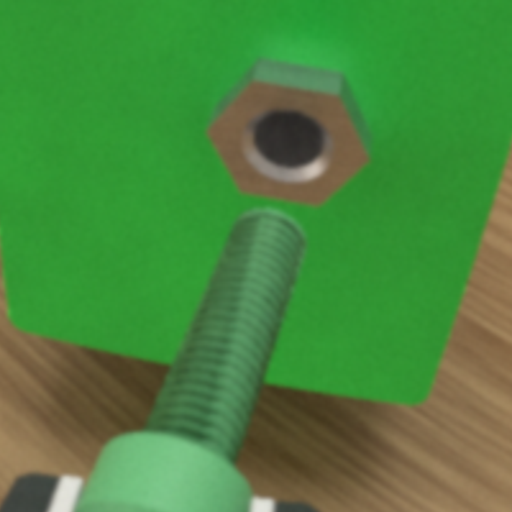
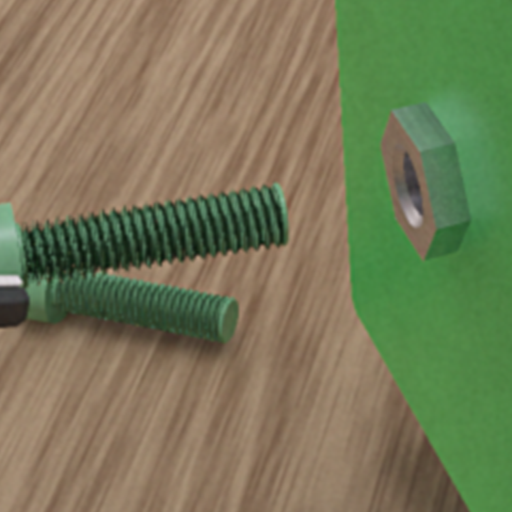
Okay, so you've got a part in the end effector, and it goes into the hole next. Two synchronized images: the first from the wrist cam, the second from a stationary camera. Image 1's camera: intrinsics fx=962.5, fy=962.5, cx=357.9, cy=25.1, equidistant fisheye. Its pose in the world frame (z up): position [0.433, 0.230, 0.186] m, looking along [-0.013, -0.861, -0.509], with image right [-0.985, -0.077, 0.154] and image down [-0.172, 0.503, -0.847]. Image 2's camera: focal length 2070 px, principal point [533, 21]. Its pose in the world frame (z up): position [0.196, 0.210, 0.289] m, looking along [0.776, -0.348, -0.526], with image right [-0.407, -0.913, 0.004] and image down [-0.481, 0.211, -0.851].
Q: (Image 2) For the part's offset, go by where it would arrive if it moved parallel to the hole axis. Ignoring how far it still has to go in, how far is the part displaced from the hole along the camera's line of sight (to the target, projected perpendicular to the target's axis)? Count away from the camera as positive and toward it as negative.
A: -1 mm
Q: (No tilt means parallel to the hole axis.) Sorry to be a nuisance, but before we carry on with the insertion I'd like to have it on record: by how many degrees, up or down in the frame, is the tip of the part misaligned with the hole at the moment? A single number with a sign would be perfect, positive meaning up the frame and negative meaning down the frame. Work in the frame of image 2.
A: -5°
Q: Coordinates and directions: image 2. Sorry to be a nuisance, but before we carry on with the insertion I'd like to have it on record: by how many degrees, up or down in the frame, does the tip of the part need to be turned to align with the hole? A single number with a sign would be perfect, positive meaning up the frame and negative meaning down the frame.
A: +5°
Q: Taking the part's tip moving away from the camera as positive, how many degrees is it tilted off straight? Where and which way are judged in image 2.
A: -3°
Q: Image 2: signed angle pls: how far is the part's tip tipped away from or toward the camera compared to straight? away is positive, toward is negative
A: -3°
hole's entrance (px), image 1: [287, 146]
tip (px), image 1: [269, 237]
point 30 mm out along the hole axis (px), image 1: [253, 298]
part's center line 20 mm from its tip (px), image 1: [226, 349]
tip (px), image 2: [282, 214]
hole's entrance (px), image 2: [407, 185]
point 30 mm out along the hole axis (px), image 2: [218, 234]
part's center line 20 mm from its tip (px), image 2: [148, 235]
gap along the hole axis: 20 mm
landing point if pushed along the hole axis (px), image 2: [408, 182]
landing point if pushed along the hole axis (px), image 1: [291, 141]
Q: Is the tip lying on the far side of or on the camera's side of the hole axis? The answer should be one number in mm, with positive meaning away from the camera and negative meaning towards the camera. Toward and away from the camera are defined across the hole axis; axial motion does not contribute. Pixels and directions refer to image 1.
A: -1
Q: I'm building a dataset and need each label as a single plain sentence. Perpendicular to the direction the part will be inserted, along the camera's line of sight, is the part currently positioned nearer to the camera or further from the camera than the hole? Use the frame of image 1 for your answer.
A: It is positioned nearer to the camera.
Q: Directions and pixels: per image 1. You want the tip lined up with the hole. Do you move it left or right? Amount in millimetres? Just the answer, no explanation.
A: 0 mm
